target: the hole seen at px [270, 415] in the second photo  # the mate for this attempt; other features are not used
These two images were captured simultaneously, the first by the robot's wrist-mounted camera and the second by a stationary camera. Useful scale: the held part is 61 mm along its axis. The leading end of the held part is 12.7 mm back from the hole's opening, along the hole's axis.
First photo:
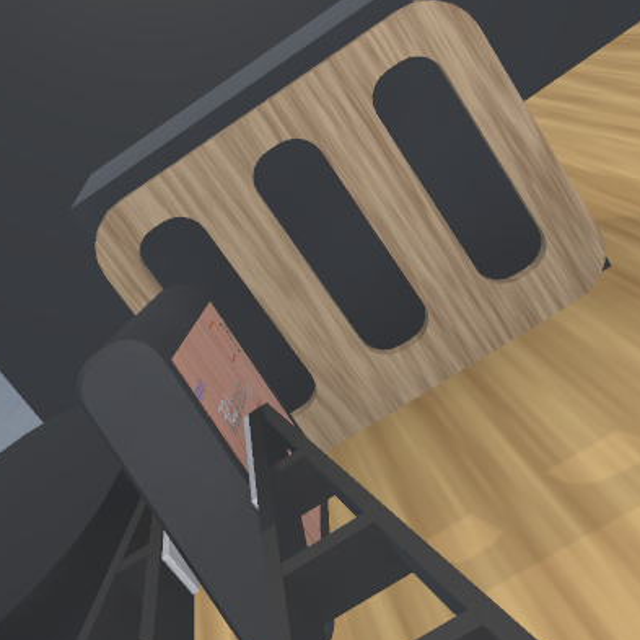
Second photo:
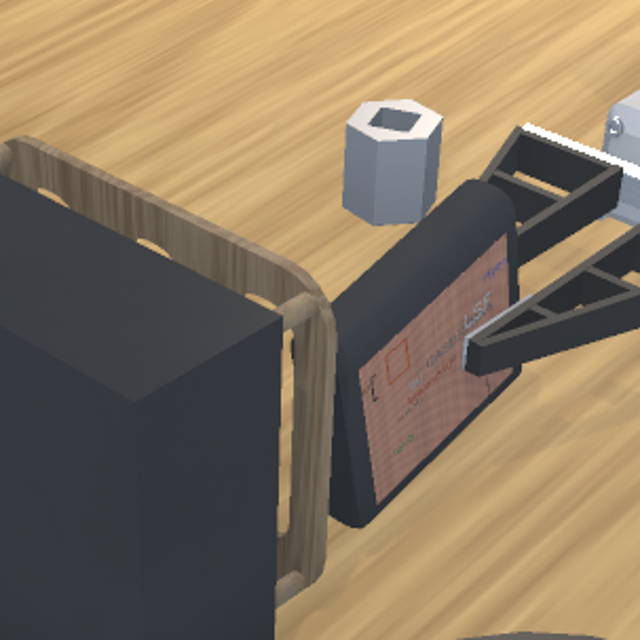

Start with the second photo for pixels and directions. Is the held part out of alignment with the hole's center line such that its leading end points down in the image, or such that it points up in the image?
Down
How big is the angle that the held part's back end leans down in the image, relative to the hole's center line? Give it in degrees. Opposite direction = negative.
-10
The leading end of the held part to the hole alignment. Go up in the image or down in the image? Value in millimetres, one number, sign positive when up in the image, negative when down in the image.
+11.1
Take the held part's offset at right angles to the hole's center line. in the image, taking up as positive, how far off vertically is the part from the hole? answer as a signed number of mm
-11.1 mm
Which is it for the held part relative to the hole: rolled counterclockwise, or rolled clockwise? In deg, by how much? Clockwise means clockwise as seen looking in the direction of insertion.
1 deg counterclockwise
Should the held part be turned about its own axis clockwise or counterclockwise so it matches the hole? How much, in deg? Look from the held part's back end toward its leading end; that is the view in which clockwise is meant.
1 deg clockwise
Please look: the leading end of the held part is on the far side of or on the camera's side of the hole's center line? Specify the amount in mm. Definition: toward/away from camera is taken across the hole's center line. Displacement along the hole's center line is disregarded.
3.9 mm to the far side
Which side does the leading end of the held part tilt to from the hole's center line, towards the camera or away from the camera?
Away
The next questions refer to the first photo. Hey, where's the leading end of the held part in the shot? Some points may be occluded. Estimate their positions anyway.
(237, 392)
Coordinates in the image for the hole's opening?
(230, 323)
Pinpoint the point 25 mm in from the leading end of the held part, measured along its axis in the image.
(226, 429)
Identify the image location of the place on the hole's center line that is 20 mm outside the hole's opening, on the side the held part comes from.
(232, 361)
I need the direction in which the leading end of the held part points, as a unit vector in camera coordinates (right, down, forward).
[0.12, -0.06, 0.99]
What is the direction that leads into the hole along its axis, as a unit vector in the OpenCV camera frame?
[-0.01, -0.26, 0.97]
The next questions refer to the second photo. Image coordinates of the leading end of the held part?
(326, 440)
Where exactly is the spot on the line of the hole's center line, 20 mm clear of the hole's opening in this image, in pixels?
(331, 377)
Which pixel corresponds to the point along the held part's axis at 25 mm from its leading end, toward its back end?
(398, 372)
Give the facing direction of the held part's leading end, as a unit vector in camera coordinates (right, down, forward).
[-0.68, 0.65, -0.33]
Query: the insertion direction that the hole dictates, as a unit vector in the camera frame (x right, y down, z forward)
[-0.71, 0.49, -0.50]
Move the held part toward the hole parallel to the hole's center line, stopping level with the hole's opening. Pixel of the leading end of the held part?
(287, 464)
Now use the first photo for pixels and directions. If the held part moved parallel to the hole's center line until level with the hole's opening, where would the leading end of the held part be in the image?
(235, 367)
